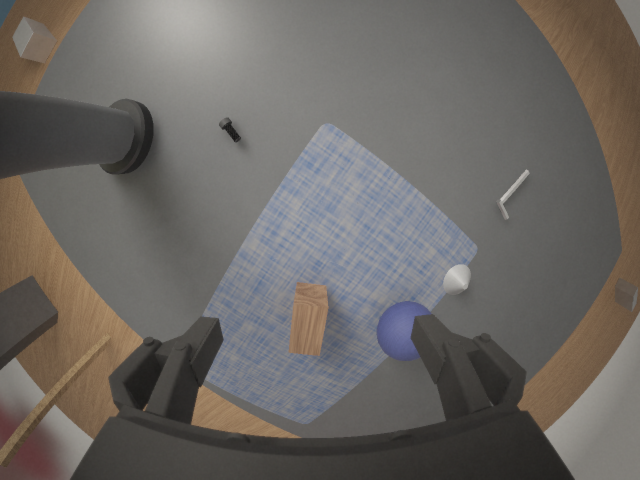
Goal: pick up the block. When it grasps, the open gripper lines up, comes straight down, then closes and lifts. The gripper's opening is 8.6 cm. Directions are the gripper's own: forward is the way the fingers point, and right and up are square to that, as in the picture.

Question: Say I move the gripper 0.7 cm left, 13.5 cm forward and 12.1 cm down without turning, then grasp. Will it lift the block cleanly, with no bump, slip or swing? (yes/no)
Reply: no
